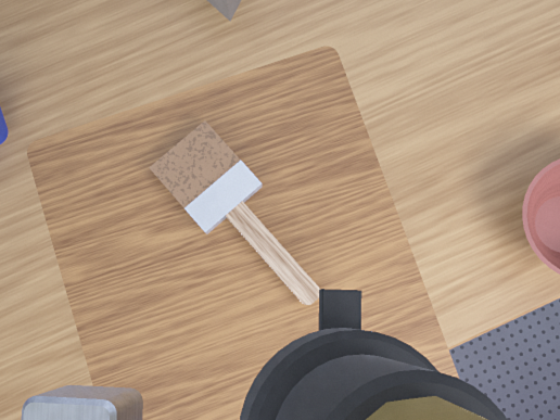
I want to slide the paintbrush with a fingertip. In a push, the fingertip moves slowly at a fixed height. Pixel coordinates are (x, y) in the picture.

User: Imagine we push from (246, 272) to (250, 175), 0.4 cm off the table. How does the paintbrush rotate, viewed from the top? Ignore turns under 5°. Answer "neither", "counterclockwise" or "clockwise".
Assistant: counterclockwise
